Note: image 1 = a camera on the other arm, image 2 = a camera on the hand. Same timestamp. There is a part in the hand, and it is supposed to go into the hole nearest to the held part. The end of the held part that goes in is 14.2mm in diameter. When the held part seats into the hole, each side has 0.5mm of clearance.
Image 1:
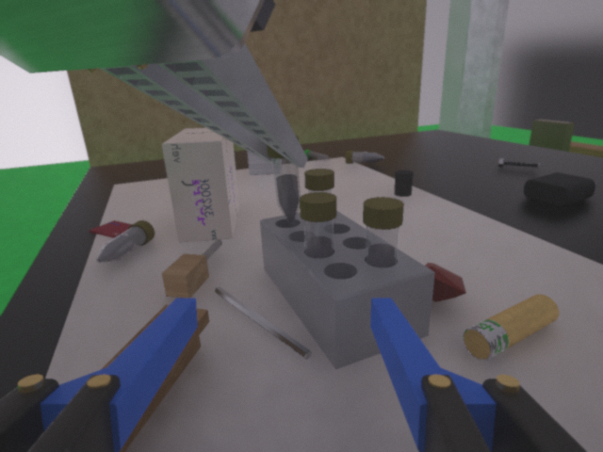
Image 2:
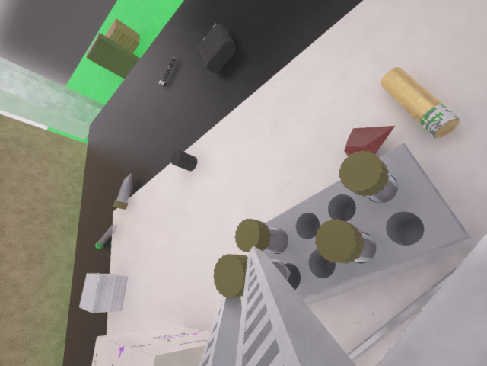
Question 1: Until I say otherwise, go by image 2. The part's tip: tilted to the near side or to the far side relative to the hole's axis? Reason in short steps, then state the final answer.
Tip at [287, 272]
50 mm back along its center line: [229, 275]
If it were straight, that would be at [225, 268]
The difference has a component of 4.4 px to the near side
At about 1.63 px/mm, that's 4.4 / 1.63 = 2.7 mm
Its rear end leans asin(2.7 / 50) = 3° that way, so its tip points to the far side
Answer: far side

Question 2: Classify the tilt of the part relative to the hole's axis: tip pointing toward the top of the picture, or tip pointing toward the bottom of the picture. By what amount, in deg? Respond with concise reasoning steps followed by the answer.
Tip at [287, 272]
50 mm back along its center line: [229, 275]
If it were straight, that would be at [225, 268]
The difference has a component of 6.2 px toward the bottom of the picture
At about 2.42 px/mm, that's 6.2 / 2.42 = 2.6 mm
Its rear end leans asin(2.6 / 50) = 3° that way, so its tip points toward the top of the picture
Answer: up, 3°

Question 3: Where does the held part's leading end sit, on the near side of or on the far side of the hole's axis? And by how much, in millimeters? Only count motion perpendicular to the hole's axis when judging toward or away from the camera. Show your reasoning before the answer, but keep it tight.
Image 2: tip at [287, 272], hole at [288, 277]
Image 1: tip at [291, 222], hole at [287, 223]
Let g be the gap along the axis, d the offset away from image 2's camera, and s the offset downward in image 2
s ≈ -2.2 mm
In image 2 it looks 0.6 mm out along the axis: 0.54 g + 0.84 d + 0.01 s = 0.6
In image 1 it looks 0.4 mm out along the axis: 0.93 g + 0.37 d + 0.01 s = 0.4
Solving: g = 0.2 mm, d = 0.6 mm
Answer: far side, 0.6 mm

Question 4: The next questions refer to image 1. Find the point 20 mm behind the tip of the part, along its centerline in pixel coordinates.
[288, 191]

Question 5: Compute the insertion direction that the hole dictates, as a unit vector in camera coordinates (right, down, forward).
[0.04, 0.93, 0.36]

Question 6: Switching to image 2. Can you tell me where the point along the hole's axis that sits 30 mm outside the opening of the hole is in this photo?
[255, 275]

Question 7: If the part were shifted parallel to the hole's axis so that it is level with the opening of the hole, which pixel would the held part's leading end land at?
[288, 272]

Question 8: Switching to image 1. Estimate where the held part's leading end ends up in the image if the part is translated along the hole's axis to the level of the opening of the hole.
[291, 222]
